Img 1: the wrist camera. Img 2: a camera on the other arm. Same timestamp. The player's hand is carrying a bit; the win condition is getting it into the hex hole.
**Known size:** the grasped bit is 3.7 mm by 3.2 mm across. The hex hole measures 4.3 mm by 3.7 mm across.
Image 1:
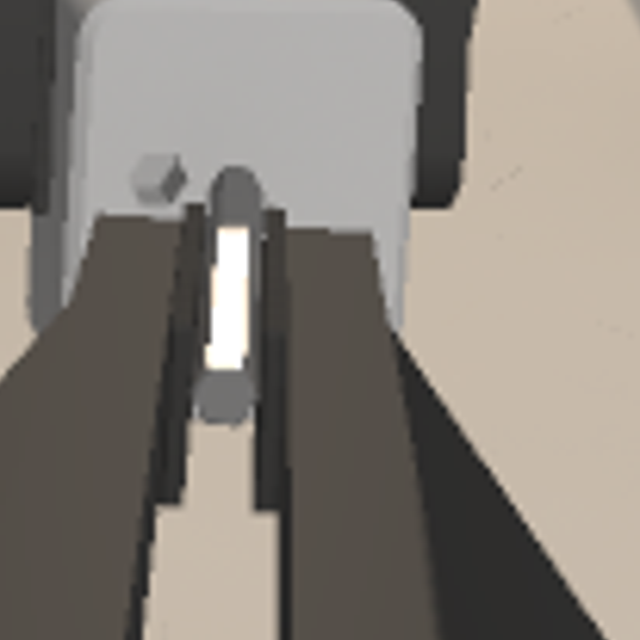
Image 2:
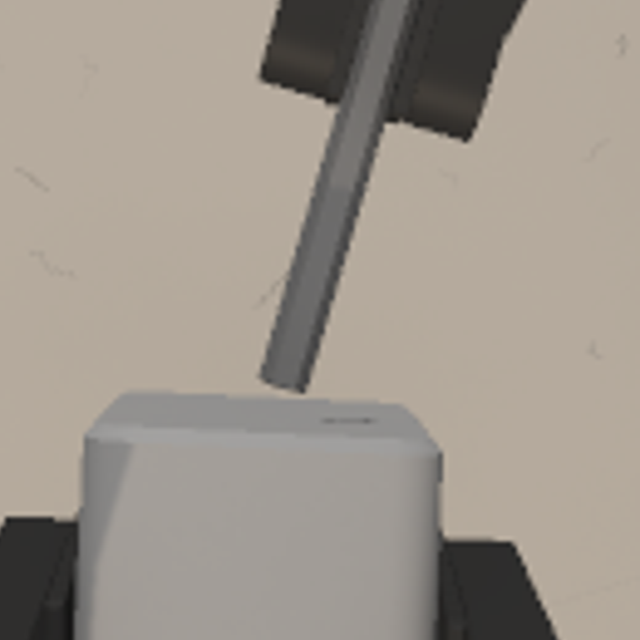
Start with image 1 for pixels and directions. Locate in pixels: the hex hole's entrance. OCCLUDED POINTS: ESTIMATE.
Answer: (158, 179)
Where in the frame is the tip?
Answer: (236, 189)
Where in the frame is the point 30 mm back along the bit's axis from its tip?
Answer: (227, 336)
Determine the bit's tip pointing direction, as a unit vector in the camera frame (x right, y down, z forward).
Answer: [0.05, -0.08, 1.00]
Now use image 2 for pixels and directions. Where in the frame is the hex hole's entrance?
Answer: (349, 420)
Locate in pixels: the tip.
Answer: (281, 387)
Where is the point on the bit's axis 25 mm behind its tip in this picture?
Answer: (378, 57)
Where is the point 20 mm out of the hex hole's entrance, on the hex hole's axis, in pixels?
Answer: (360, 144)
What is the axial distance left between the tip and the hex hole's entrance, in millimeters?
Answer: 2.2 mm
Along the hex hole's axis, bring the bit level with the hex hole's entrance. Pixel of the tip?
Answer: (280, 417)
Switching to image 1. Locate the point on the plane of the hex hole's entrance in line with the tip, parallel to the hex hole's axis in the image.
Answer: (229, 180)
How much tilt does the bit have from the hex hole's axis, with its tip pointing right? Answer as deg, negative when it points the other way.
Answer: 14
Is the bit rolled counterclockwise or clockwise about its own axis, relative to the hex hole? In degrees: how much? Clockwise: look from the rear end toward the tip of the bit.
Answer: Can't tell exactly from this view: somewhere between 19° clockwise and 9° counterclockwise. I'd look again from closer, or from another side.
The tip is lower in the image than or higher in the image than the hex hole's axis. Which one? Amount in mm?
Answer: Lower, 0.3 mm
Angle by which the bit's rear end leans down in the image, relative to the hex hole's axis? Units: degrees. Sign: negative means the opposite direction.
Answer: -1
